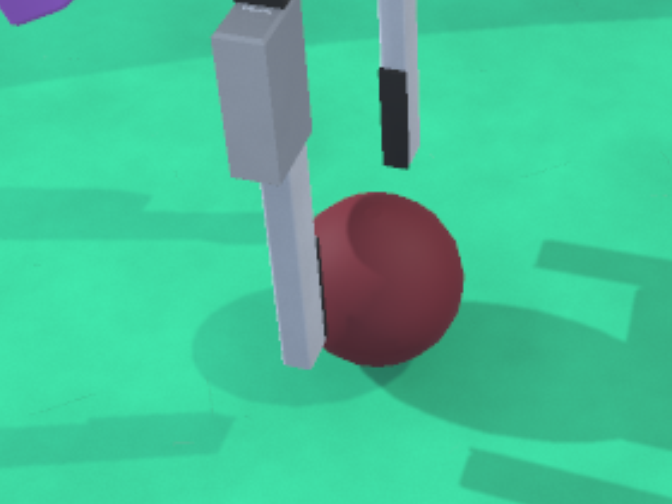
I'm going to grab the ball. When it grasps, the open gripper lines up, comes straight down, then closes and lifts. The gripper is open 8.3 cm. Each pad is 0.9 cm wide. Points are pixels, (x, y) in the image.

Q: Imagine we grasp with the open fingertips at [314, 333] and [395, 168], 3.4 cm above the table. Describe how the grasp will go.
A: It's held firmly, and lifts cleanly.
